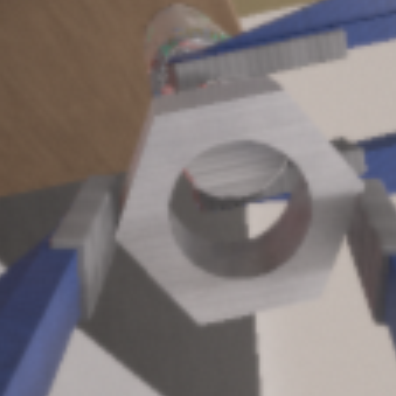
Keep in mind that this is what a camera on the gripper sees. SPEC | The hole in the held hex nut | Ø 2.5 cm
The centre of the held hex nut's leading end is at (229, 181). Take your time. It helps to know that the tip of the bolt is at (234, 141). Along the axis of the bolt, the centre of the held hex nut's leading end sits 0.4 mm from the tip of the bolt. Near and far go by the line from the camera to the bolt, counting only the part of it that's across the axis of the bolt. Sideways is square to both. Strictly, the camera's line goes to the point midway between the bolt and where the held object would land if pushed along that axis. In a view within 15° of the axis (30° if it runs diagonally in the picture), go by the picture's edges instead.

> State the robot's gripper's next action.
Move the held hex nut 4 mm to the right and 7 mm nearer to the camera. Then slide it straight on.
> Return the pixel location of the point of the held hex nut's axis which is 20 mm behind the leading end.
(240, 210)
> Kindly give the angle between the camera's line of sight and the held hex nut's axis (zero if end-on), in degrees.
16°
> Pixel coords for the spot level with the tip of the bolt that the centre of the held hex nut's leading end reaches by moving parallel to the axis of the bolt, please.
(228, 181)
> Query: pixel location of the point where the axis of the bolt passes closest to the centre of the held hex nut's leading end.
(234, 141)
